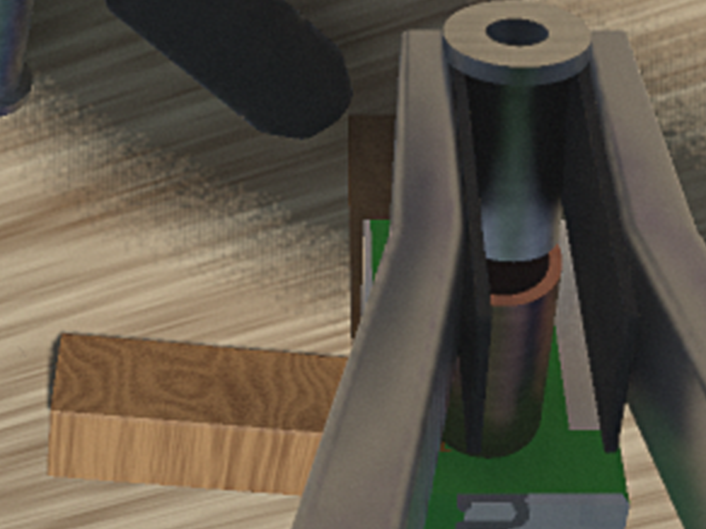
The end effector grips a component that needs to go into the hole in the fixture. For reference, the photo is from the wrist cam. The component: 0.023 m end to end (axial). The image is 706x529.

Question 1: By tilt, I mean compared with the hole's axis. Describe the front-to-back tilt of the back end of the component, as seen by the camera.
Leaning away from the camera
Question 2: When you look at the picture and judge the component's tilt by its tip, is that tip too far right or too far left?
The tip is too far right.
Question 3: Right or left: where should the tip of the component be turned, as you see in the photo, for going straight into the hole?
left
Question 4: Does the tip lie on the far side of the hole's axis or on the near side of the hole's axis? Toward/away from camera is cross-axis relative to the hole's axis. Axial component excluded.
near side
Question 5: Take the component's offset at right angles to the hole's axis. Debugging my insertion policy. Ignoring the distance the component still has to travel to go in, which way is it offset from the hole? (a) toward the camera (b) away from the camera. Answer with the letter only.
a
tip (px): (507, 231)
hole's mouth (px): (499, 256)
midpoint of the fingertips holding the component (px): (508, 96)
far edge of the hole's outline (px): (503, 219)
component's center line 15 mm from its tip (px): (513, 103)
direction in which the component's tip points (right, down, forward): [0.01, 0.91, 0.42]
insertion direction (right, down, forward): [0.00, 0.77, 0.63]
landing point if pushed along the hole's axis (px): (500, 299)
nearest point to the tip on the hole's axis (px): (506, 189)
